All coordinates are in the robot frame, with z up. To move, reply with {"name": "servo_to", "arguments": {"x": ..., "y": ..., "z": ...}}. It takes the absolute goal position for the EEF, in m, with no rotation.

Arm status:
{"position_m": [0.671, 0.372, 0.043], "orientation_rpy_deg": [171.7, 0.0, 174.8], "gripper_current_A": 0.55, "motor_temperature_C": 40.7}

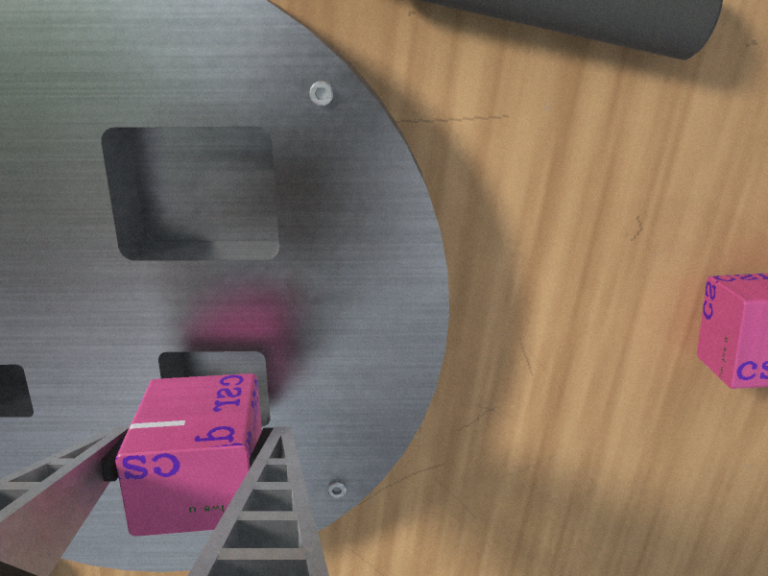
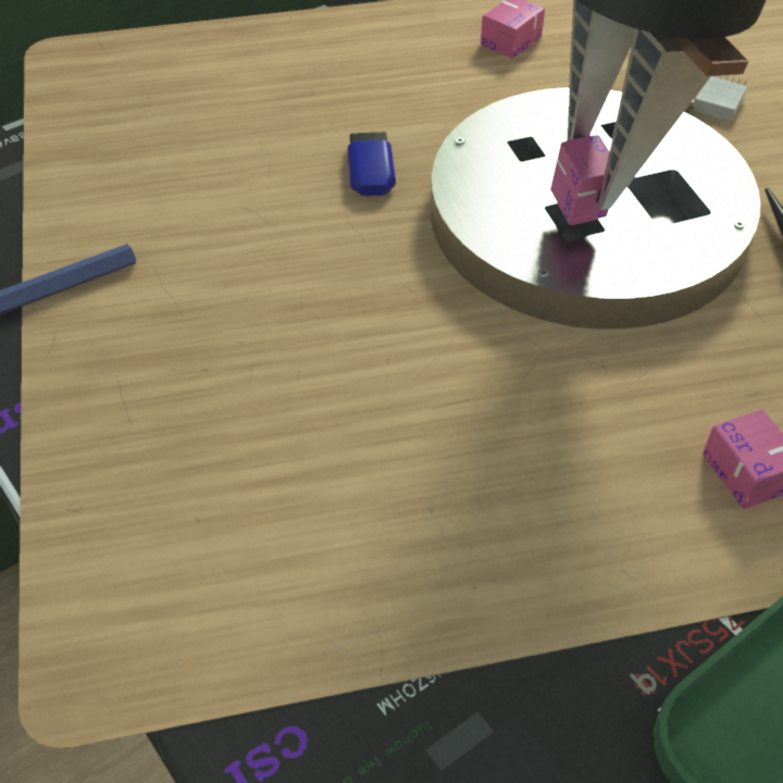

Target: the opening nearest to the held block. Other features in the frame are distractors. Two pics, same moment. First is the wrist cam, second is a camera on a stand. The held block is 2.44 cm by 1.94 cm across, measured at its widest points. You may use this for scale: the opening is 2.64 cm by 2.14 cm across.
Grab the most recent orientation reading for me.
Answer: [171.7, 0.0, 174.8]
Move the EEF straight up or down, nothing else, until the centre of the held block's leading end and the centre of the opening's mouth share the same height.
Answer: {"name": "servo_to", "arguments": {"x": 0.671, "y": 0.372, "z": 0.033}}
